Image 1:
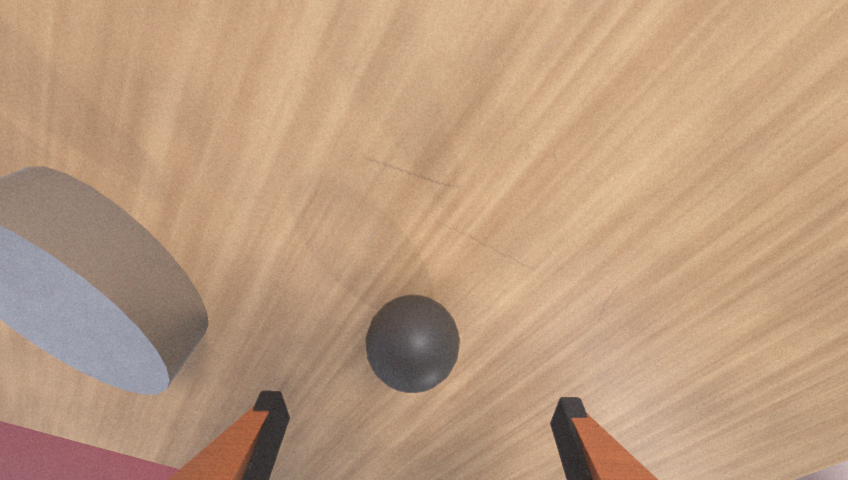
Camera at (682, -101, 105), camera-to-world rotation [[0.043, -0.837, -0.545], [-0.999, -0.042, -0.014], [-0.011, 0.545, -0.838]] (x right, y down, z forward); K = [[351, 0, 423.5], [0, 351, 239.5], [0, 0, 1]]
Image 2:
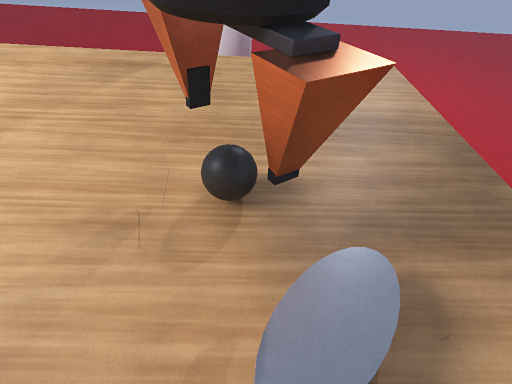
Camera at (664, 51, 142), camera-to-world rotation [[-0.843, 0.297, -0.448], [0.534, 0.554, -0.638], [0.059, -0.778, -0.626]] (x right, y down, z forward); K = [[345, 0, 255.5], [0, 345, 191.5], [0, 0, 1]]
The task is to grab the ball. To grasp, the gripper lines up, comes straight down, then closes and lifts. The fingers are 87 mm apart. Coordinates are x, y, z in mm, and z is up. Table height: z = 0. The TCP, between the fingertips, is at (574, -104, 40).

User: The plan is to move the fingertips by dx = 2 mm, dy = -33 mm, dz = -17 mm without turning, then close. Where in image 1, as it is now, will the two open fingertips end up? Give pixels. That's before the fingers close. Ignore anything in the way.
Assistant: (391, 361) and (631, 366)

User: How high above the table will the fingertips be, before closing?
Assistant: 23 mm

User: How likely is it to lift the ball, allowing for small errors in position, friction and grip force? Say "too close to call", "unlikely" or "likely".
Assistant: unlikely

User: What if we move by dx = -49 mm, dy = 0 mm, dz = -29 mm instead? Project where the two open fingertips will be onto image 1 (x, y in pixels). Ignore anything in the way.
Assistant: (325, 407) and (510, 411)

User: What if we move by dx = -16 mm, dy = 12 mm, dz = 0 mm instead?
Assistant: (261, 429) and (510, 435)
